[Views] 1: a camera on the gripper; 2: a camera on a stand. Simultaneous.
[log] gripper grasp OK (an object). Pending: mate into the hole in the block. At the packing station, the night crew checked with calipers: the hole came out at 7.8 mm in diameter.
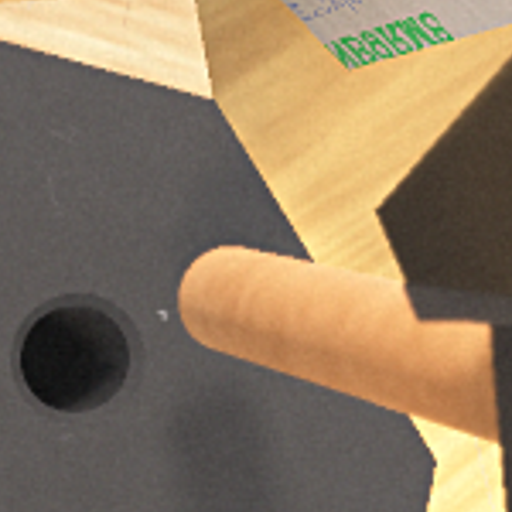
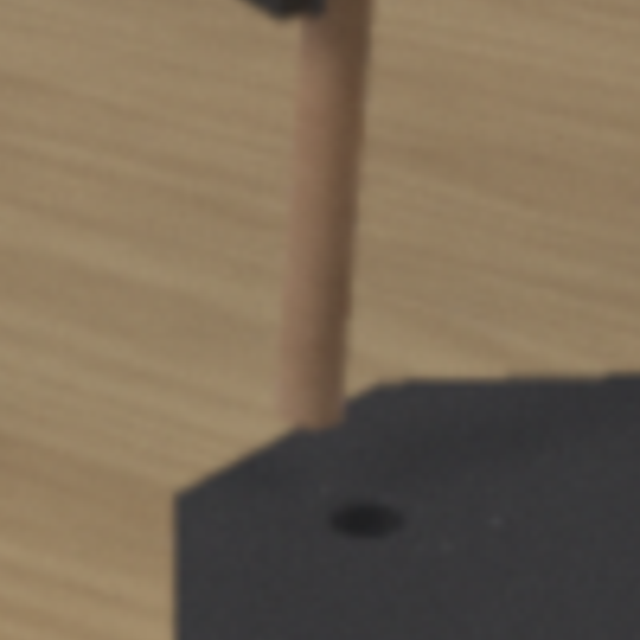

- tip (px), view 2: (309, 413)
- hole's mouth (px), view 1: (78, 359)
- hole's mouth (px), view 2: (368, 514)
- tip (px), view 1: (229, 298)
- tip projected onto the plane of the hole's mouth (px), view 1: (191, 301)
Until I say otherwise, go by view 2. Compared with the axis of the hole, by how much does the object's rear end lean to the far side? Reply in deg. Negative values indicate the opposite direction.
5.1
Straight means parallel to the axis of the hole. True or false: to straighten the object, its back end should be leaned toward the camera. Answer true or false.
true
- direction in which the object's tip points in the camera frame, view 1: [-0.57, -0.11, 0.81]
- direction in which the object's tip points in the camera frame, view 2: [-0.12, 0.82, 0.55]
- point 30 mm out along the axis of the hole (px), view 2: (357, 265)
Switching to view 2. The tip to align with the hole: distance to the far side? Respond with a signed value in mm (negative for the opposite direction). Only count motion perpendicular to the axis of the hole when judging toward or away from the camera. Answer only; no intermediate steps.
-7
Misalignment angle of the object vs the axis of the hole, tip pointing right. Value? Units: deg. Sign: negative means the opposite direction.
-6.3
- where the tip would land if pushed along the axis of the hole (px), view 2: (312, 482)
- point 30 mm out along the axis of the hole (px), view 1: (210, 362)
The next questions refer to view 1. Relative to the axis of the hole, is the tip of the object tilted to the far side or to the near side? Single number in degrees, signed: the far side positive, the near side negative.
-3.5
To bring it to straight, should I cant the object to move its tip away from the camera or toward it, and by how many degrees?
Tip away from the camera, 3.5°
